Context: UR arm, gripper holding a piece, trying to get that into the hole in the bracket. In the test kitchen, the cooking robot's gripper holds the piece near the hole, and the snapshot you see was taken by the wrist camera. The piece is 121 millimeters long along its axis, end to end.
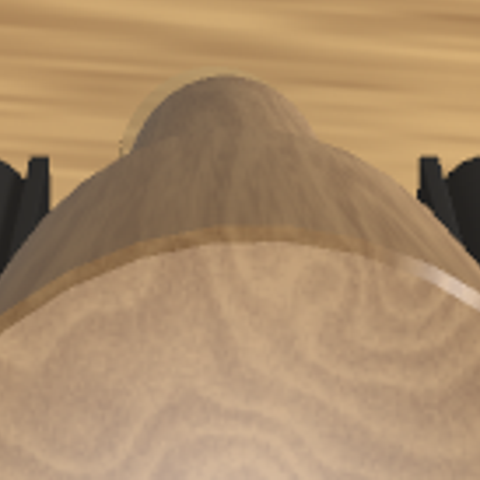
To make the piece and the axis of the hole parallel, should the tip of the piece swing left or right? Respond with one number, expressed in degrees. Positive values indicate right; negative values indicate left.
-1

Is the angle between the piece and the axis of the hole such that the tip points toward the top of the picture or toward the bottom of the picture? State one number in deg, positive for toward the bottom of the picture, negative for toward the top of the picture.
2

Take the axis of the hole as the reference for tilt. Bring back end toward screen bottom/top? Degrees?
Toward screen bottom, 2°

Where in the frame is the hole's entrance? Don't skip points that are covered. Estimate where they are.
(214, 168)

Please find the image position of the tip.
(226, 180)

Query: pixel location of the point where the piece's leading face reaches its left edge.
(127, 180)

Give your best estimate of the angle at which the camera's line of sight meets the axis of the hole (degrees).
10°

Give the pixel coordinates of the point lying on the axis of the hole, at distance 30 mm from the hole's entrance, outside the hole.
(219, 219)

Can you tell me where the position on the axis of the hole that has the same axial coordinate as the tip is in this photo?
(215, 180)

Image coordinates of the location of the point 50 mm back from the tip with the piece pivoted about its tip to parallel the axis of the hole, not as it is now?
(241, 290)

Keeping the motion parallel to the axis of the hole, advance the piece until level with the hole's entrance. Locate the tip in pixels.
(224, 168)
